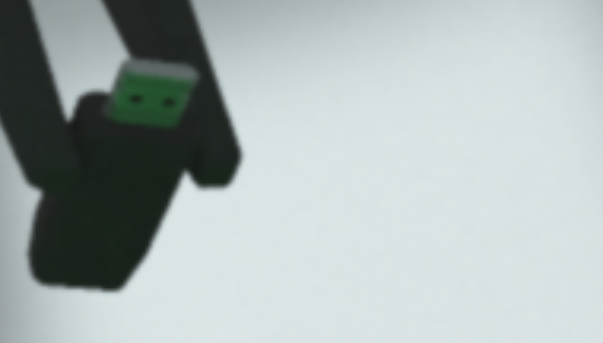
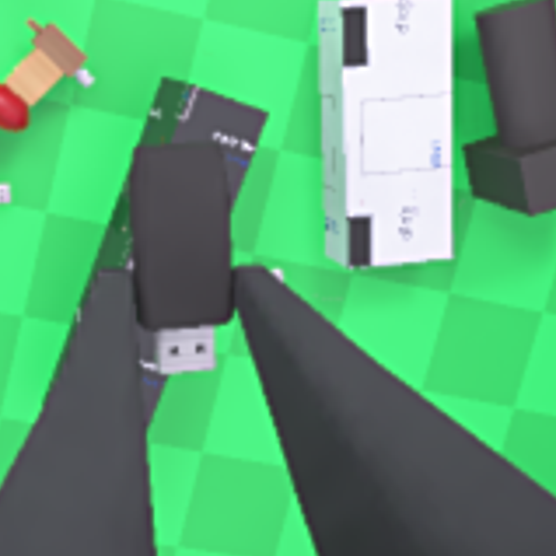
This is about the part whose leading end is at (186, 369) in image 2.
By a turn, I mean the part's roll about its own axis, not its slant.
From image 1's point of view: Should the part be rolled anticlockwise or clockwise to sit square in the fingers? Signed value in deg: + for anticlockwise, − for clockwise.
8
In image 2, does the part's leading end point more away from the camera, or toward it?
Away
